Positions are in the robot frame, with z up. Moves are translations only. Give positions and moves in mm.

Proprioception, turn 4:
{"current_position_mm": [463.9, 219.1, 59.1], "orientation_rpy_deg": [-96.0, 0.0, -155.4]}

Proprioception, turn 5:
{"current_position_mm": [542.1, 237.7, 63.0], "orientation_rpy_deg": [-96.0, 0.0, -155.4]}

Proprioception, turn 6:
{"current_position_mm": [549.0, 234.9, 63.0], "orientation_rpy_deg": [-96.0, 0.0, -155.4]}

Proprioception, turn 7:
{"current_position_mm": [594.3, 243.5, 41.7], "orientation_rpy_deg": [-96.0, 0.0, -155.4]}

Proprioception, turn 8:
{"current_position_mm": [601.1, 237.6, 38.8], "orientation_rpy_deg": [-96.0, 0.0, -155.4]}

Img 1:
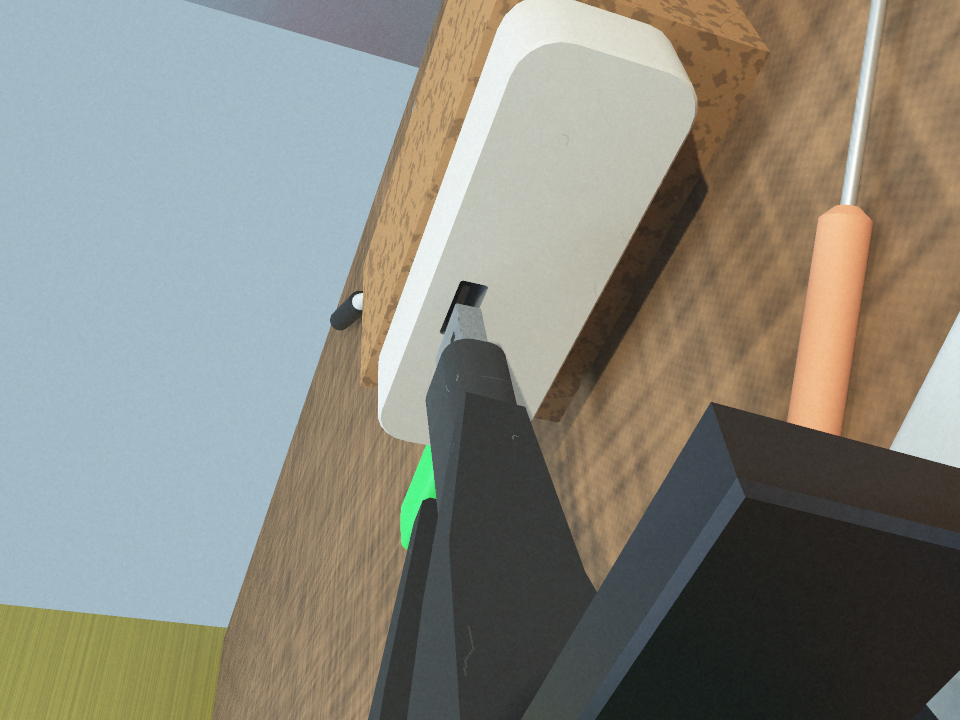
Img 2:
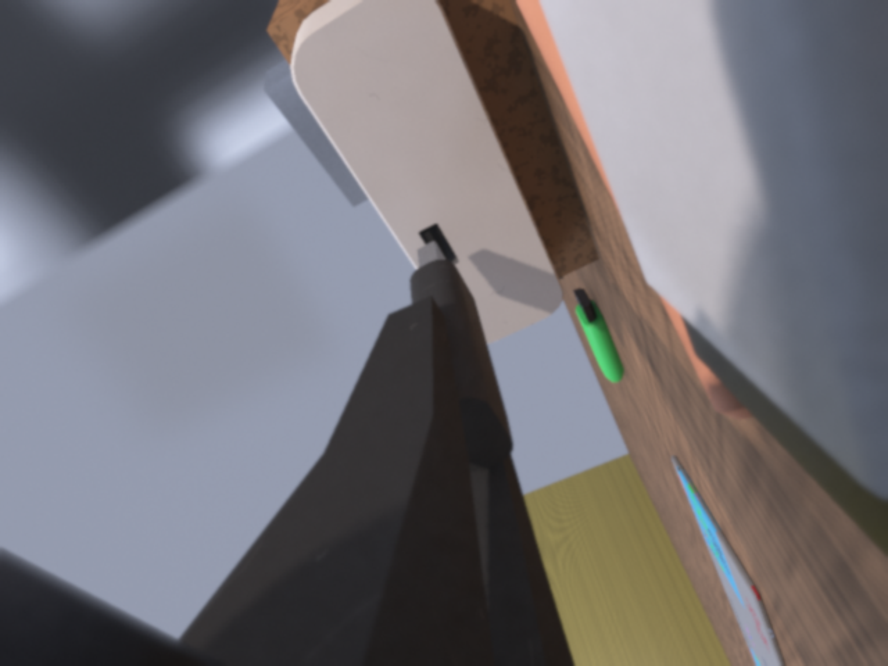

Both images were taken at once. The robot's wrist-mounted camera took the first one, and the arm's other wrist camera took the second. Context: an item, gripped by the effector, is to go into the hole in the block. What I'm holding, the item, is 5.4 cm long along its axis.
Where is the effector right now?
[601.1, 237.6, 38.8]

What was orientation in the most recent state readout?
[-96.0, 0.0, -155.4]
